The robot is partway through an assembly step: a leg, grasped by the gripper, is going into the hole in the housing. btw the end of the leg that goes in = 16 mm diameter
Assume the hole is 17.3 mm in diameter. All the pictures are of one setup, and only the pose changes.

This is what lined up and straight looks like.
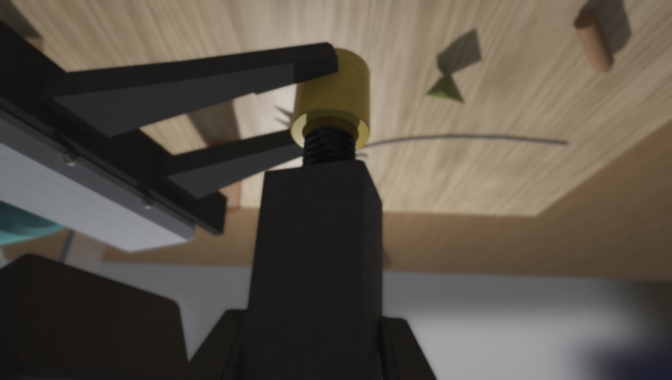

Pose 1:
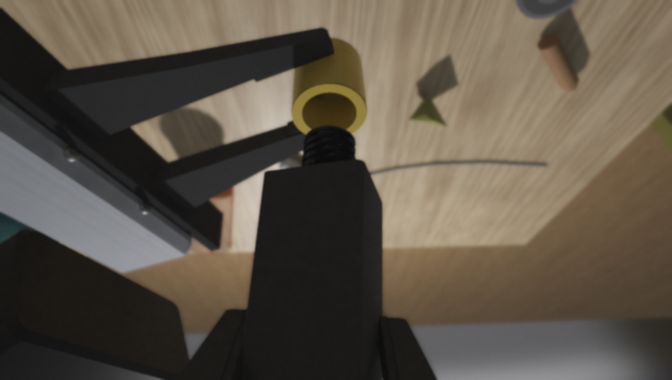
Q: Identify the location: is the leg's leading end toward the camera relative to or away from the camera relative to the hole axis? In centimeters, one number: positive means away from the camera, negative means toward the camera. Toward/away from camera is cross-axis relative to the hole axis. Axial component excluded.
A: 0.06
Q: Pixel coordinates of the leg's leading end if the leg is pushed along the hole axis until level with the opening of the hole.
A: (329, 115)

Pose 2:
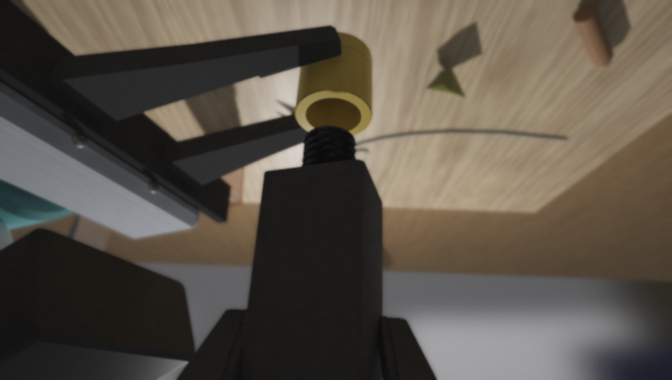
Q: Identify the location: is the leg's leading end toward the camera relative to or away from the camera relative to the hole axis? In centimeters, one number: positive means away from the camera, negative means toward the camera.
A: 0.03
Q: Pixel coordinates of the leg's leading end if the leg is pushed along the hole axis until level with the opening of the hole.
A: (331, 117)
